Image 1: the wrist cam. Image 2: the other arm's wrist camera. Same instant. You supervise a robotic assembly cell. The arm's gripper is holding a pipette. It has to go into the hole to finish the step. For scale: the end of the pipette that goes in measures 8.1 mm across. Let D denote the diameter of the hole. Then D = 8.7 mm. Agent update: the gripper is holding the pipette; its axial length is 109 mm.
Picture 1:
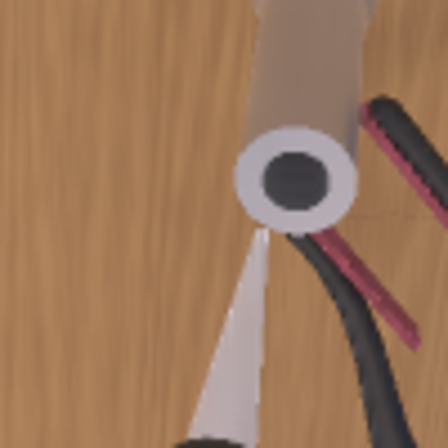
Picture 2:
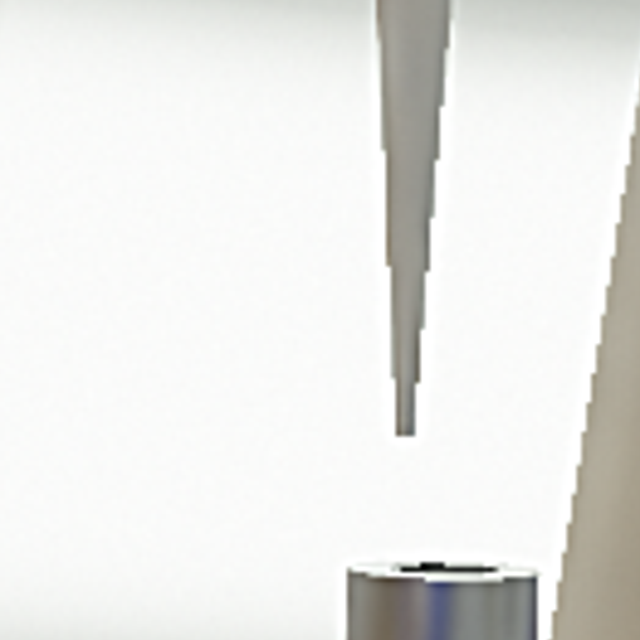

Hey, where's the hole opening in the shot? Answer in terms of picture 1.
(296, 181)

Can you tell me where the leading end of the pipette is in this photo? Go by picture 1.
(261, 233)

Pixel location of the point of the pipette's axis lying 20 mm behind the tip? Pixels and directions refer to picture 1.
(244, 321)

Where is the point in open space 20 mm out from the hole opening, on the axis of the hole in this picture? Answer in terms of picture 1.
(287, 264)

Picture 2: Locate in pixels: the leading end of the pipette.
(404, 436)

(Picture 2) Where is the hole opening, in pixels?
(444, 568)

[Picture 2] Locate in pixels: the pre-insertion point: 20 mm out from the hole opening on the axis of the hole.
(454, 323)

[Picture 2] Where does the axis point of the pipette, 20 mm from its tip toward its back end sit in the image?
(409, 193)

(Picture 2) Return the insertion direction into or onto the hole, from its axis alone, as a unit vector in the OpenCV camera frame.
[-0.04, 1.00, -0.02]

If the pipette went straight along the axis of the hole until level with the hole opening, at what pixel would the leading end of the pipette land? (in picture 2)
(399, 566)

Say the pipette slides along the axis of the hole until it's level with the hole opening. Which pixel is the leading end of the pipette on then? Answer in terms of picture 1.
(267, 190)

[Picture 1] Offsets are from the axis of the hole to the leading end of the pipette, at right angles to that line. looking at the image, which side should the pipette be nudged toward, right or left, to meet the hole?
right

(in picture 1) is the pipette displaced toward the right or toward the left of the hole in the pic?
toward the left

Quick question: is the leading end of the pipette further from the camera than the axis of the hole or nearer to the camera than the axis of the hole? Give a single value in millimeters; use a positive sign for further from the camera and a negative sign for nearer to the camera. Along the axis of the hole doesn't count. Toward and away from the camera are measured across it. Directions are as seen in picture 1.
1.8

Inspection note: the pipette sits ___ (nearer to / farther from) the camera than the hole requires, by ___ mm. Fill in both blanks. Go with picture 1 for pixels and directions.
Farther from, 1.8 mm
